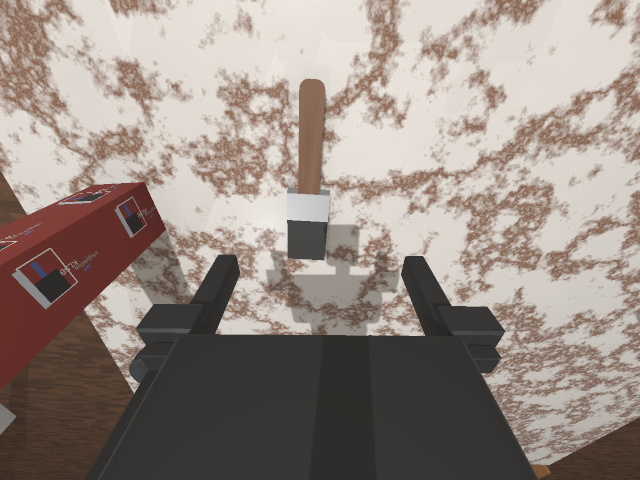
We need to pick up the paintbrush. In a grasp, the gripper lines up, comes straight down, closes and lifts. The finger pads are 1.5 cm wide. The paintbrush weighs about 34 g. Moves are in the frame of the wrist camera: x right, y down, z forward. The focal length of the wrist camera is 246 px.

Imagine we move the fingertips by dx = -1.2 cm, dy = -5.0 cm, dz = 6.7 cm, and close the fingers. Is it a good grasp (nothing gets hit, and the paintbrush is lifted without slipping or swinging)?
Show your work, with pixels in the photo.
Open fingertips: (251, 197) and (361, 197)
Their height above the table: 1.6 cm
Way in: clear.
Between the pads: nothing. They close 0.3 cm short of it.
Answer: No.

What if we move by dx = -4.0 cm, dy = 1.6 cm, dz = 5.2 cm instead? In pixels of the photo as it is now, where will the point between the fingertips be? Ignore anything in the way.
(269, 277)

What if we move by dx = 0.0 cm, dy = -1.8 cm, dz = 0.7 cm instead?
(320, 232)
